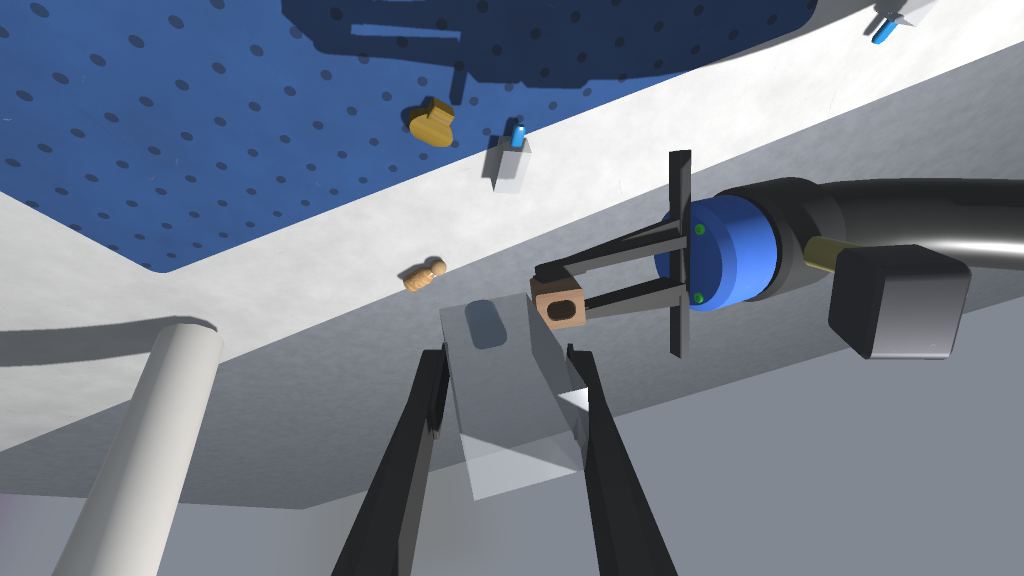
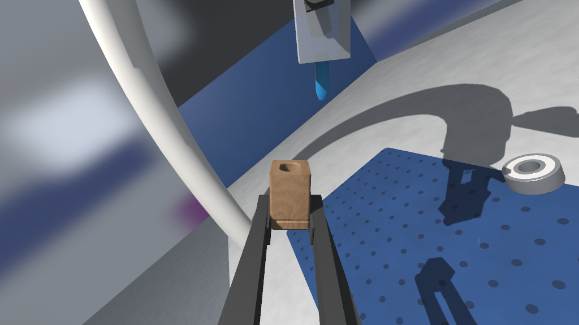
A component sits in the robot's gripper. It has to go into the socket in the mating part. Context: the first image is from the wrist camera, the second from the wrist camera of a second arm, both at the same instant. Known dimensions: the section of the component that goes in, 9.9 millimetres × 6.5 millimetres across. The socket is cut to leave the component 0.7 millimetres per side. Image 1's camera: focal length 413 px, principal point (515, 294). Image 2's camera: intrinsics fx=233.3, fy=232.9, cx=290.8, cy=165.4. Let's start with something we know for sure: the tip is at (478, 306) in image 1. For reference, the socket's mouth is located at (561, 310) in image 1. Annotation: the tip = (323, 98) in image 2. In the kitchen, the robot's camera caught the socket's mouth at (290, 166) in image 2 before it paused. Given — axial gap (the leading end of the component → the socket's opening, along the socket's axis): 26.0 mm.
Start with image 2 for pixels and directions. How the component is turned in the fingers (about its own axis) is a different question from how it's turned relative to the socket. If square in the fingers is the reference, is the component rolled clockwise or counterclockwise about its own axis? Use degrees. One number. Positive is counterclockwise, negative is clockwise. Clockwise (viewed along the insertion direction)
7
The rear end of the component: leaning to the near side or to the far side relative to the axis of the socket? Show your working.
If it were straight, the component would be seen about 88° from end-on
It's seen about 79° from end-on
Its rear end leans 88 - 79 = 9° to the near side, so its tip points to the far side
Answer: Near side
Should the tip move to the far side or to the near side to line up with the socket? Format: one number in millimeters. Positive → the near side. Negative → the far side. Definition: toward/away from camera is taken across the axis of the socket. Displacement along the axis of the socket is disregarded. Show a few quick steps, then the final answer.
Image 2: tip at (323, 98), socket at (290, 166)
Image 1: tip at (478, 306), socket at (561, 310)
Let g be the gap along the axis, d the offset away from image 2's camera, and s the offset to the right in image 2
s ≈ 14.0 mm
In image 2 it looks 34.2 mm out along the axis: 0.95 g + 0.31 d - 0.02 s = 34.2
In image 1 it looks -23.8 mm across the axis (right is positive): -0.92 d + 0.39 s = -23.8
Solving: g = 25.9 mm, d = 31.8 mm
Answer: 31.8
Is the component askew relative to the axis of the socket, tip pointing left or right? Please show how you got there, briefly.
Tip at (323, 98)
30 mm back along its center line: (320, 30)
If it were straight, that would be at (326, 31)
The difference has a component of 6.7 px left
At about 2.22 px/mm, that's 6.7 / 2.22 = 3.0 mm
Its rear end leans asin(3.0 / 30) = 6° that way, so its tip points right
Answer: Right
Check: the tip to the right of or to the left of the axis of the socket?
Right
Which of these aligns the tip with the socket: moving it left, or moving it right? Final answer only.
Left
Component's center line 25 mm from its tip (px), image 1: (492, 345)
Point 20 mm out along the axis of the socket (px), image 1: (571, 330)
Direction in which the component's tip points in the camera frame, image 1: [-0.23, -0.40, 0.89]
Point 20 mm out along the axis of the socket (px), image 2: (290, 117)
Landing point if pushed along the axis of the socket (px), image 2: (321, 149)
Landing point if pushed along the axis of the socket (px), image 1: (479, 282)
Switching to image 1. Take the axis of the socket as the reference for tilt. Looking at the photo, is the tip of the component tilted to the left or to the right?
To the left.
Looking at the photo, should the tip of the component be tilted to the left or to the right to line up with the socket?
To the right.
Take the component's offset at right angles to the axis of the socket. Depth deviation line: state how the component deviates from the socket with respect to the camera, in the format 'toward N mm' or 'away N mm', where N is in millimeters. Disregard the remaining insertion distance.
toward 19.7 mm
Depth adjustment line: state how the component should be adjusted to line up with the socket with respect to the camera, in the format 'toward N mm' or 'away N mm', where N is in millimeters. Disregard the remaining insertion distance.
away 19.7 mm
